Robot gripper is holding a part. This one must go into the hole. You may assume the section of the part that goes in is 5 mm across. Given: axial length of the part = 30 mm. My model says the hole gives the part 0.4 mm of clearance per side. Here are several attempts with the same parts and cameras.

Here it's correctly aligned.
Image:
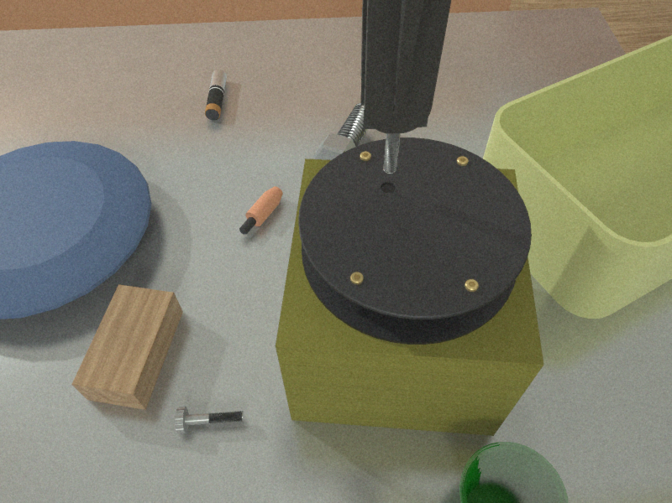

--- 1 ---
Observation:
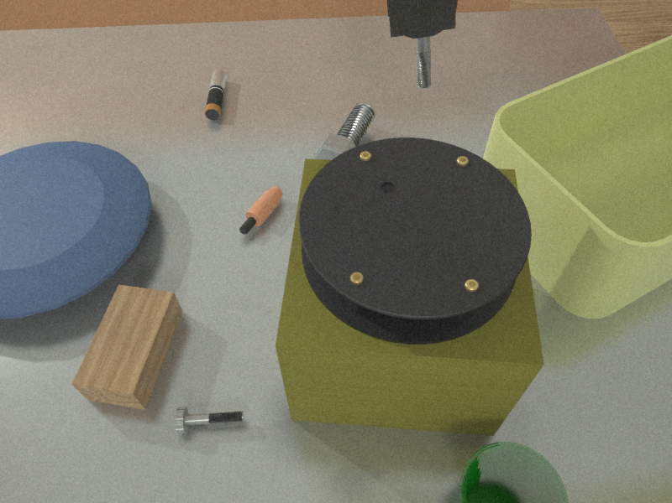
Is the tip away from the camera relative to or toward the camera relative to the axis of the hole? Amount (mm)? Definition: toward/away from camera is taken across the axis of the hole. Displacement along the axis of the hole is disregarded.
26.2 mm away
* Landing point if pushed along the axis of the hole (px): (415, 143)
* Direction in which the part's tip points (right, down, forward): [0.15, 0.58, 0.80]
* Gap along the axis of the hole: 29.6 mm

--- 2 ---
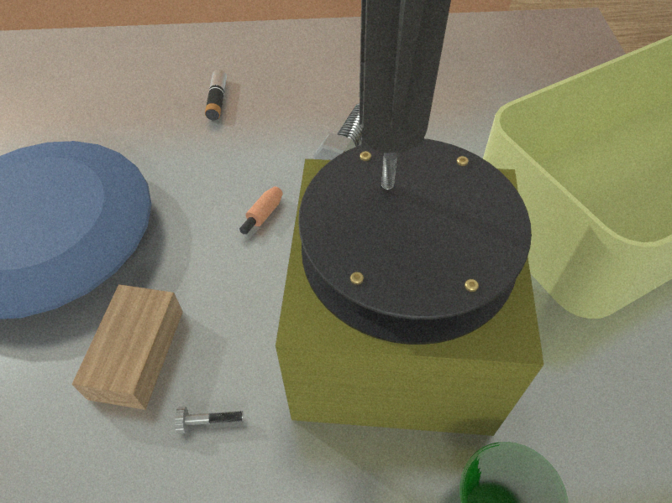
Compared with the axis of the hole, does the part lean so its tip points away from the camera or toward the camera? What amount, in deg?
0.2° away
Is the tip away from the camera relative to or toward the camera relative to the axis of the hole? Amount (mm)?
0.2 mm toward
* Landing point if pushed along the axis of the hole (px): (387, 187)
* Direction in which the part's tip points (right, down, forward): [0.01, 0.58, 0.81]
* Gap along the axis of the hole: 1.5 mm

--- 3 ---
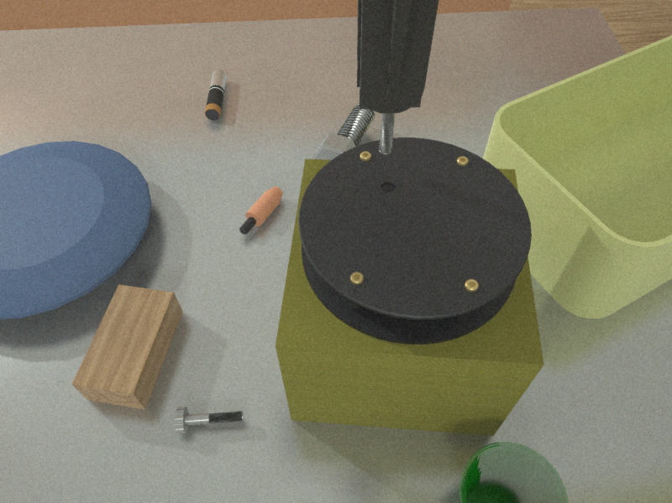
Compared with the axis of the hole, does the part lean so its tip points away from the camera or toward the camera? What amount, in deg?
0.0°
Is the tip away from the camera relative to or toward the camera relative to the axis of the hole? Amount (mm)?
11.5 mm away
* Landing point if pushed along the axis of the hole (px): (383, 166)
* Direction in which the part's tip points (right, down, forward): [0.01, 0.58, 0.81]
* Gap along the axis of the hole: 8.7 mm

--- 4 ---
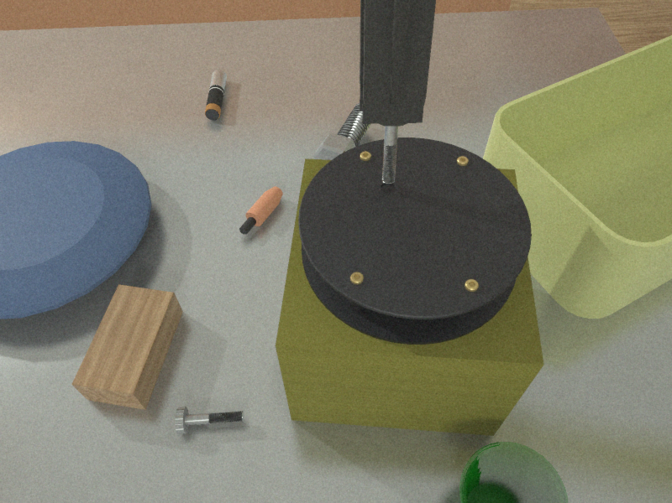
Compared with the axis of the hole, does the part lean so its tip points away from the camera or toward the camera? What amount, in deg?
19.7° toward
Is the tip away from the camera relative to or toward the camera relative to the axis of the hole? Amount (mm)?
0.3 mm away
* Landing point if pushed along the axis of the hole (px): (387, 186)
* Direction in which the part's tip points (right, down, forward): [0.00, 0.82, 0.57]
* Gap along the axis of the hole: 3.3 mm

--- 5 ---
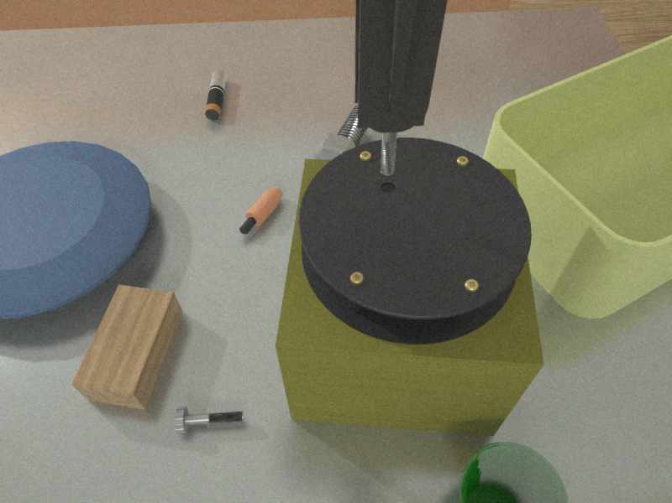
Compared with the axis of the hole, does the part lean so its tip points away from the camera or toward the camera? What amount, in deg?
0.8° toward
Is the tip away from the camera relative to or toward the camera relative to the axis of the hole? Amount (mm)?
6.7 mm toward
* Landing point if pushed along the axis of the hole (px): (384, 200)
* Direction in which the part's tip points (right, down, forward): [0.03, 0.60, 0.80]
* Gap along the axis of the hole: 15.9 mm

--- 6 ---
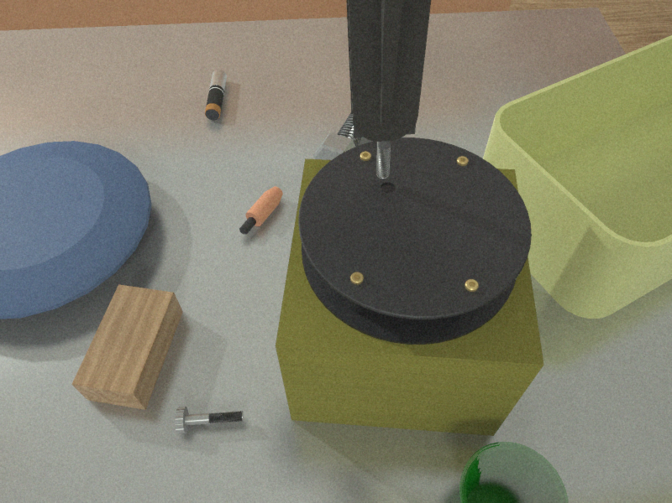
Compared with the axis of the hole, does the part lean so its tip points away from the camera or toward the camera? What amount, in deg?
0.8° away
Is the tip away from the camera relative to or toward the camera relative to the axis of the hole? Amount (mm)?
2.5 mm away
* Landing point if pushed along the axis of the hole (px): (382, 182)
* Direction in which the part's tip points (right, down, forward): [0.05, 0.58, 0.82]
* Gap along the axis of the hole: 4.4 mm
